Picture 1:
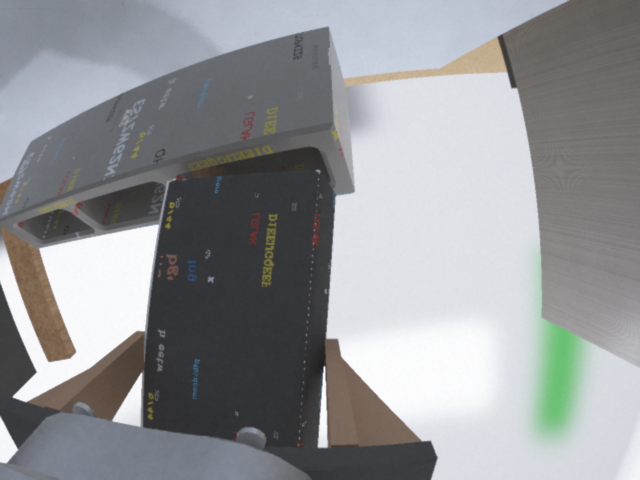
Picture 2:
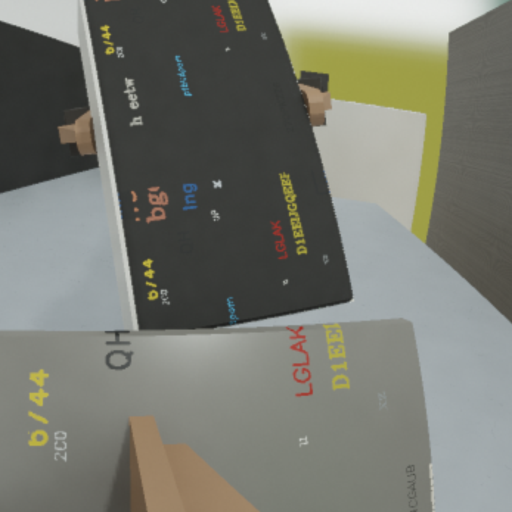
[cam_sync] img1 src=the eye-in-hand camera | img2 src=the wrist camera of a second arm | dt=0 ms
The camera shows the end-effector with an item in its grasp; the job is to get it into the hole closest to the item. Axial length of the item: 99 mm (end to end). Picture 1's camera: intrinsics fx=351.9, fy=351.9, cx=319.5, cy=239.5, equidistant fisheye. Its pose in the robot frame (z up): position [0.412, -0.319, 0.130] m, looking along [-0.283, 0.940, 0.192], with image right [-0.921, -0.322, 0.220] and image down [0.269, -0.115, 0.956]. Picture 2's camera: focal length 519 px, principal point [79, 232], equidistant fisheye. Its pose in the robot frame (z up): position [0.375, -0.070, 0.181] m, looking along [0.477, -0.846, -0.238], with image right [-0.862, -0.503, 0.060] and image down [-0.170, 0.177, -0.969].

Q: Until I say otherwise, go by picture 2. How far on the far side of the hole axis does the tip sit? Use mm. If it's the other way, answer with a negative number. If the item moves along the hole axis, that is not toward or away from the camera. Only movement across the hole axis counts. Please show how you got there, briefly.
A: Picture 2: tip at [241, 324], hole at [238, 346]
Picture 1: tip at [249, 186], hole at [250, 182]
Let g be the gap along the axis, d the offset away from picture 2's camera, and s the offset to the right in picture 2
s ≈ 1.4 mm
In picture 2 it looks 5.7 mm out along the axis: 0.98 g - 0.21 d = 5.7
In picture 1 it looks 1.3 mm out along the axis: 0.81 g - 0.57 d - 0.1 s = 1.3
Solving: g = 7.6 mm, d = 8.3 mm
Answer: +8.3

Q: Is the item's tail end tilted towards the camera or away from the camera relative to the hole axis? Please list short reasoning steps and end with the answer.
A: Tip at [241, 324]
50 mm back along its center line: [206, 144]
If it were straight, that would be at [219, 160]
The difference has a component of 23.5 px towards the camera
At about 1.93 px/mm, that's 23.5 / 1.93 = 12.2 mm
Its tail end leans asin(12.2 / 50) = 14° that way, so its tip points away from the camera
Answer: towards

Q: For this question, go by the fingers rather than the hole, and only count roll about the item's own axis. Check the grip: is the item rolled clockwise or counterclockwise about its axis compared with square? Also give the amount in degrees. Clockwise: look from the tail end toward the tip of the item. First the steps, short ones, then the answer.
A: Across its tip, its midline runs from [131, 342] to [337, 305]
Square in the fingers, that would run from [132, 342] to [347, 302]
So it's rolled about 15° counterclockwise
Answer: counterclockwise, 15°

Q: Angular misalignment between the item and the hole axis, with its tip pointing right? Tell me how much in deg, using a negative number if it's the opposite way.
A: +3

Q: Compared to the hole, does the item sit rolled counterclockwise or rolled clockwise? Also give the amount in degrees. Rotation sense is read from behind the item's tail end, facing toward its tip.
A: 0°

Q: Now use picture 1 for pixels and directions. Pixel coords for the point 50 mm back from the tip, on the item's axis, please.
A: [232, 331]

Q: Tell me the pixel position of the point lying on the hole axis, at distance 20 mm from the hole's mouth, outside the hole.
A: [244, 228]

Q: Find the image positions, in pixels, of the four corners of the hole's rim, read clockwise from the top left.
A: [170, 179], [317, 148], [332, 188], [200, 210]

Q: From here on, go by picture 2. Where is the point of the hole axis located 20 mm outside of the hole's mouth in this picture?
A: [230, 269]

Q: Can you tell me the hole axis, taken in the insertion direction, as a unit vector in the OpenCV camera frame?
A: [0.00, 0.90, -0.44]

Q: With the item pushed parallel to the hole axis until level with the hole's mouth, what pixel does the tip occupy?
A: [244, 353]

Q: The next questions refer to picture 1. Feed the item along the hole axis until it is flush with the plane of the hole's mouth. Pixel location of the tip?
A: [251, 169]

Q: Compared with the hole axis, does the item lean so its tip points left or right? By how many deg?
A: right, 1°
